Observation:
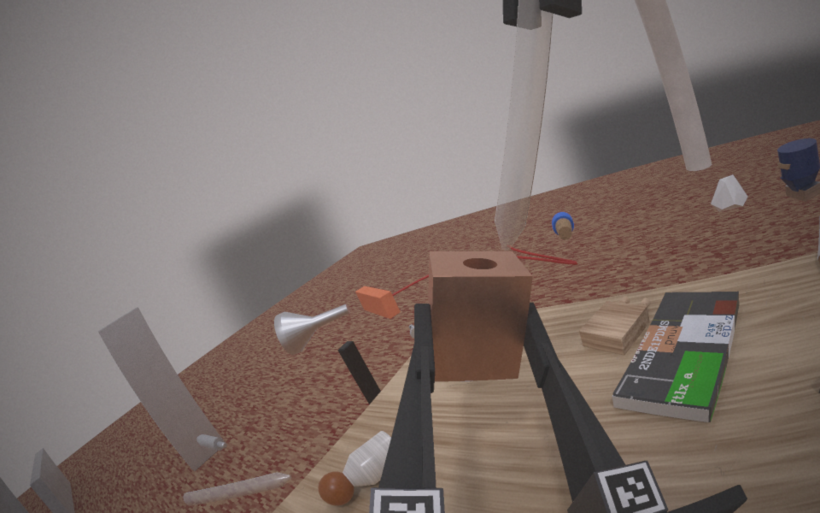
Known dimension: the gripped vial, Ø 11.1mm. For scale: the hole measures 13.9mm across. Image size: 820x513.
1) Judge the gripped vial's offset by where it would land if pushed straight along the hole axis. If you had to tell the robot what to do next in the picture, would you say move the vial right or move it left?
I'd say move it left.
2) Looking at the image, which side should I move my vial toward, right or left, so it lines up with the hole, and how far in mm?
Left, 9.3 mm
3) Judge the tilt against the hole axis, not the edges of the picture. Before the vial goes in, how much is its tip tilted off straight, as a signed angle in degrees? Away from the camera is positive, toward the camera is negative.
+8°
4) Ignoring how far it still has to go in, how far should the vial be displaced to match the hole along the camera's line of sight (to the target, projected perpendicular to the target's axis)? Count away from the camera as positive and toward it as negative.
+12.0 mm
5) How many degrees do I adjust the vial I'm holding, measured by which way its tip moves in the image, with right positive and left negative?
5°
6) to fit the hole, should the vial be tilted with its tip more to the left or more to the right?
right
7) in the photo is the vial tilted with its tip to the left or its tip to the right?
left
